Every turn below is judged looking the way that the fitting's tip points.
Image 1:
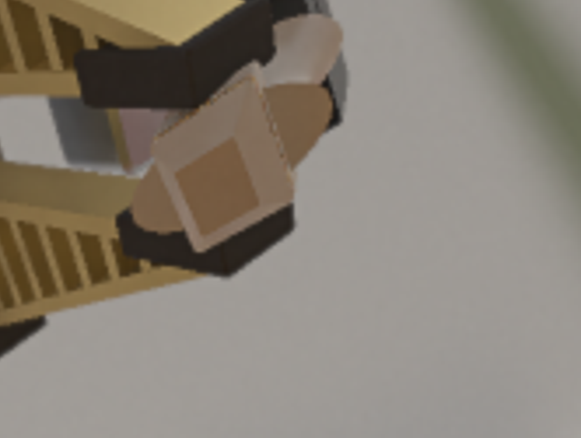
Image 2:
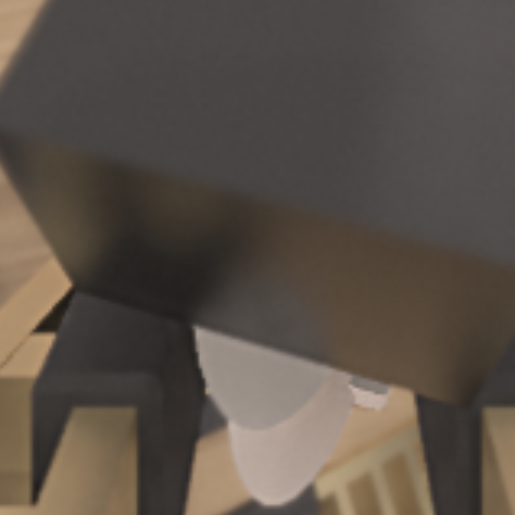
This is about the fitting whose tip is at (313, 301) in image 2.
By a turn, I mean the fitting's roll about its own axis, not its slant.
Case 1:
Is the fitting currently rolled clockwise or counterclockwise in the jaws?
clockwise
